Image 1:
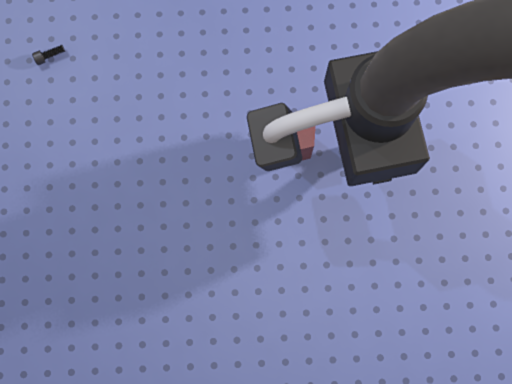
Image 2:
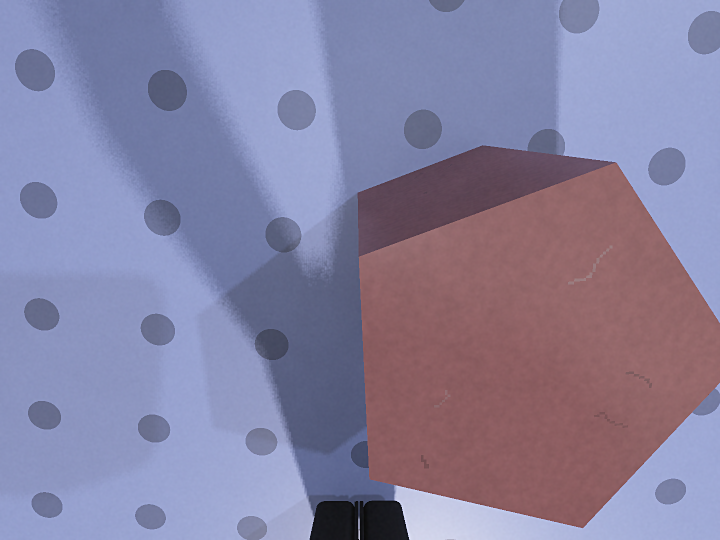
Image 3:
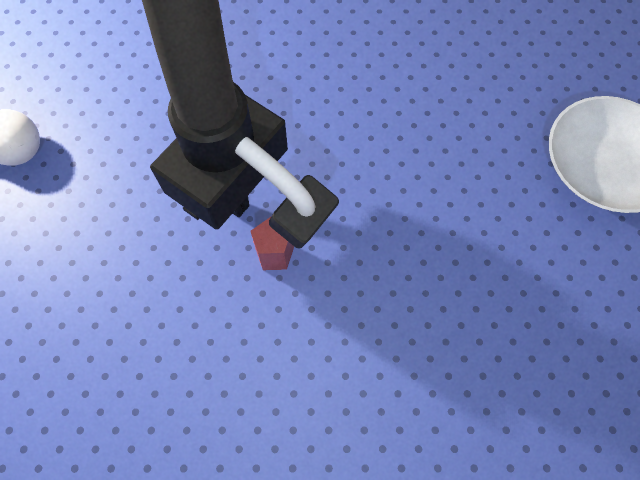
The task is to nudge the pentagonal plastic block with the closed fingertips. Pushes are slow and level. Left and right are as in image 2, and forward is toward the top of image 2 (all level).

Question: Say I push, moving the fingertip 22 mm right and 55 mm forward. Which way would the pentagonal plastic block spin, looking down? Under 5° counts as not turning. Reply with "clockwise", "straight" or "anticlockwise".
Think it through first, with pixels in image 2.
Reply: The push goes from (359, 534) to (496, 254).
In image 2, it goes mostly up.
The center of mass is at (476, 291). Projected to the push's height, it's at (452, 258).
The push's line passes right of the center of mass.
Pushing up, right of the center of mass, turns it counterclockwise.
Answer: anticlockwise
